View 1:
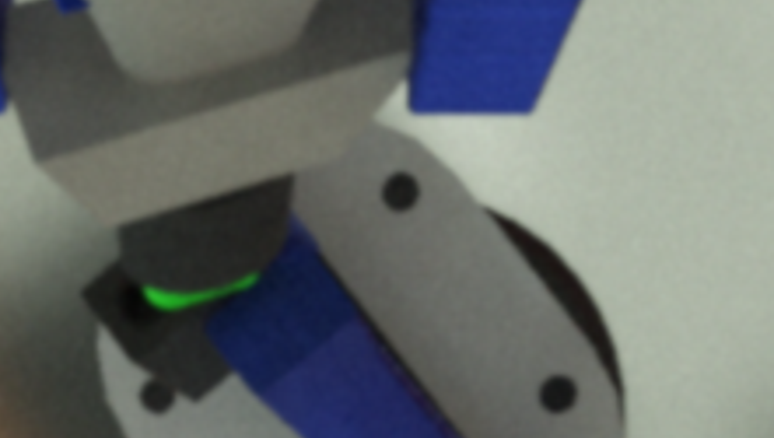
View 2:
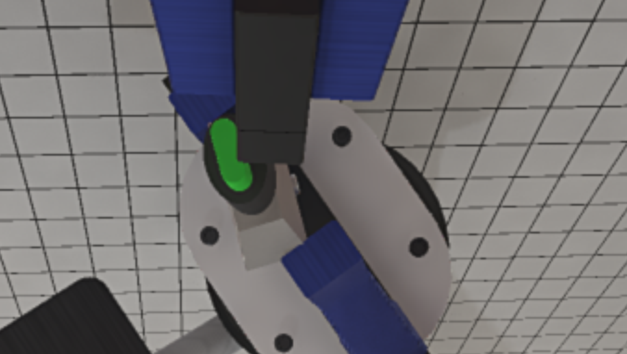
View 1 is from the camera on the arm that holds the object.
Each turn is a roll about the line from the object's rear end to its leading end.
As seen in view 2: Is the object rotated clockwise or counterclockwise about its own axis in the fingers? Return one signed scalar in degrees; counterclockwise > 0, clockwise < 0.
-20

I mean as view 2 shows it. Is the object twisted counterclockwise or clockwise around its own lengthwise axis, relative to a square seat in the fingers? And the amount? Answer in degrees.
20 degrees clockwise

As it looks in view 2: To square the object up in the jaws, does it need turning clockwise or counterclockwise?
Counterclockwise

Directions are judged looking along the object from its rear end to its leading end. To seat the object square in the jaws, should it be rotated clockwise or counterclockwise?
Clockwise
